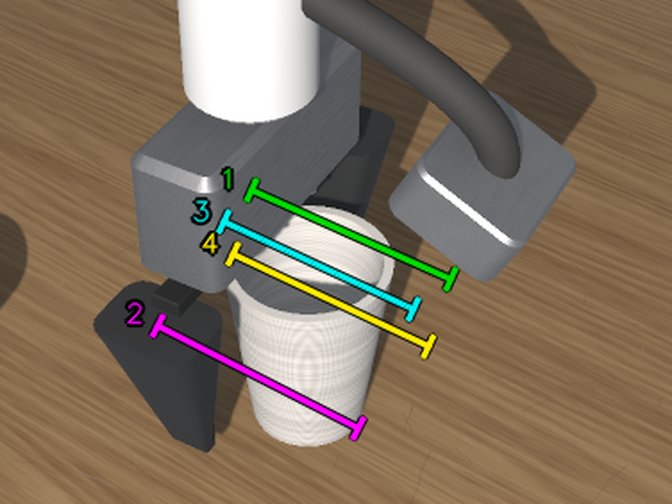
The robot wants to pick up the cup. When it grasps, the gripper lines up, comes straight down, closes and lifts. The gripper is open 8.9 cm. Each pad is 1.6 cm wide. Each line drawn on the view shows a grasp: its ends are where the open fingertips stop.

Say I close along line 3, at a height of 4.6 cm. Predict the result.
A finger catches its edge, and pushes it aside.
